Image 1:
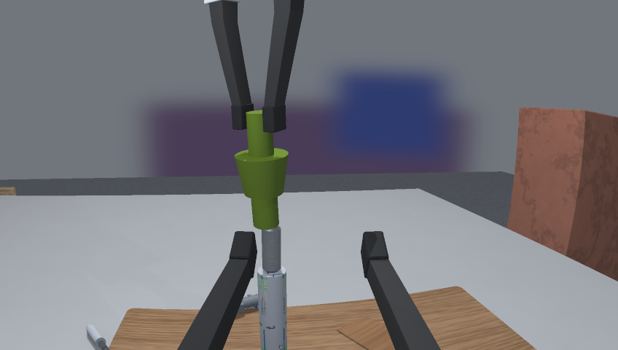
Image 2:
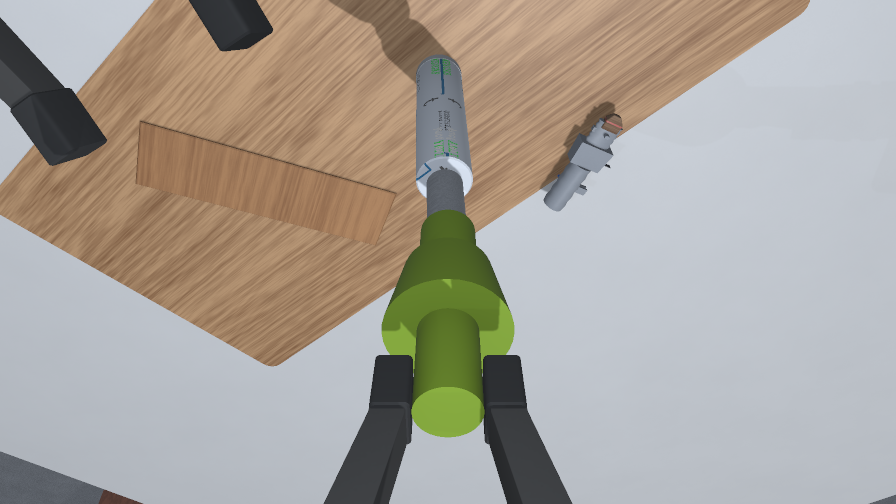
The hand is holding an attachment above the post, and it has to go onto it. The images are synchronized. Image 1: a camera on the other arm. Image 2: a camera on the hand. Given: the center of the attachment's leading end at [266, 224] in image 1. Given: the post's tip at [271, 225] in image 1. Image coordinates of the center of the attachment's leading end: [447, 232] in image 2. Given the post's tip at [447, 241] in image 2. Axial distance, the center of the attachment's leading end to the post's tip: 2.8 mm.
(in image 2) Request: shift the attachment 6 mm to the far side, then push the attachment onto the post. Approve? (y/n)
No. Tilt the attachment's back end 8° to the far side, pivoting on its leading end. Then make that move, and slide it straight on.
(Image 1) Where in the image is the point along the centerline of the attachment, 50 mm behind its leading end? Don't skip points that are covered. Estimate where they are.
[261, 154]
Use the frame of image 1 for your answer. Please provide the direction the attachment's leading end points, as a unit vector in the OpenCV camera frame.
[0.02, 0.95, 0.31]
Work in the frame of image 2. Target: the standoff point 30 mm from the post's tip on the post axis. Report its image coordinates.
[451, 304]
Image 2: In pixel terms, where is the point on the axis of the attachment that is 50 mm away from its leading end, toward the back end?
[447, 331]
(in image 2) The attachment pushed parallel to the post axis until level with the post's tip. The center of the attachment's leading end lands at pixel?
[447, 227]
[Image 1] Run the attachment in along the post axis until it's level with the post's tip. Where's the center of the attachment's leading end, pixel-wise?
[266, 227]
